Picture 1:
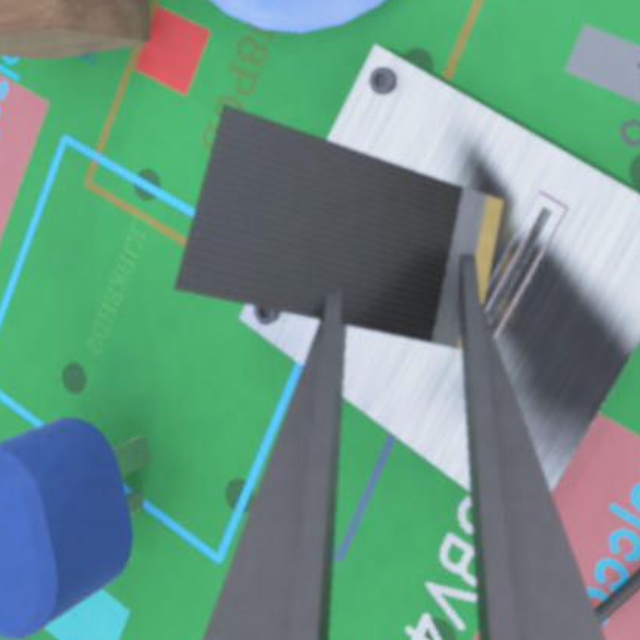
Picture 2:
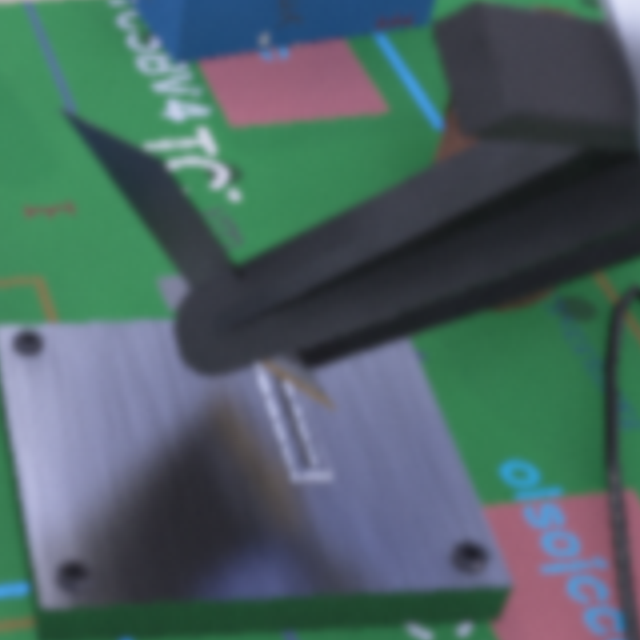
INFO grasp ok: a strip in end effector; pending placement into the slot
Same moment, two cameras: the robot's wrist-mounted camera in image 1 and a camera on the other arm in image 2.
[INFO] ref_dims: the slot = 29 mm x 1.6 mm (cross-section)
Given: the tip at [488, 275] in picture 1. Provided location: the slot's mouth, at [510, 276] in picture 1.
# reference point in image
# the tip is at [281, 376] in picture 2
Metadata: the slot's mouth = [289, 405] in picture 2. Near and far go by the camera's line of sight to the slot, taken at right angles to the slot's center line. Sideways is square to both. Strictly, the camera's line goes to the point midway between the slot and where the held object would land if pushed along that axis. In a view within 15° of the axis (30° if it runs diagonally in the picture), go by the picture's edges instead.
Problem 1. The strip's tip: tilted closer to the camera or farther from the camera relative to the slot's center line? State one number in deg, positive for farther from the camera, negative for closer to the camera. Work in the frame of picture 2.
+13
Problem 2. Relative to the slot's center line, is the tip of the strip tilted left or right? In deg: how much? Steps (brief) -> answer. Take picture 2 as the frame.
Tip at [281, 376]
50 mm back along its center line: [137, 172]
If it were straight, that would be at [340, 115]
The difference has a component of 186.1 px left
At about 6.97 px/mm, that's 186.1 / 6.97 = 26.7 mm
Its rear end leans asin(26.7 / 50) = 32° that way, so its tip points right
Answer: 32 degrees right
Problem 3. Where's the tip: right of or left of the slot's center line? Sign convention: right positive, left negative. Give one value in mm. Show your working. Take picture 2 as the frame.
Tip at [281, 376], slot at [289, 405]
Gap along the axis ≈ 6.8 mm
Pushed straight in, it lands at [274, 407]
Its miss has a component of 13.8 px left
Scale that way ≈ 6.11 px/mm
Offset = 13.8 / 6.11 = 2.3 mm
Answer: -2.3
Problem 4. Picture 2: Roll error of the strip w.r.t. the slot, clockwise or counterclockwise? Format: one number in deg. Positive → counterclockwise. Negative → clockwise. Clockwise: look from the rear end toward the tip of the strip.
+27
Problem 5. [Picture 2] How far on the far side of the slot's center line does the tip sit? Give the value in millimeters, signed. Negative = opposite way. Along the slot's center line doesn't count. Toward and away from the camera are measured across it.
-1.1
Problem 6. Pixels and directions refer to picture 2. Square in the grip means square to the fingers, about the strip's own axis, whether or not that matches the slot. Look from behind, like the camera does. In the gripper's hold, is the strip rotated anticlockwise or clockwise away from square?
It's rotated clockwise by 19 degrees.
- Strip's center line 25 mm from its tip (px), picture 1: [380, 245]
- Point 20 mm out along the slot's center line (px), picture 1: [477, 293]
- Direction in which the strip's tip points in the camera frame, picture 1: [0.77, 0.31, 0.56]
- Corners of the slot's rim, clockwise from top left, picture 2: [265, 349], [274, 348], [314, 466], [304, 466]
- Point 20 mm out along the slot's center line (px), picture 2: [311, 313]
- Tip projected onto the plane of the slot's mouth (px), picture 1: [498, 270]
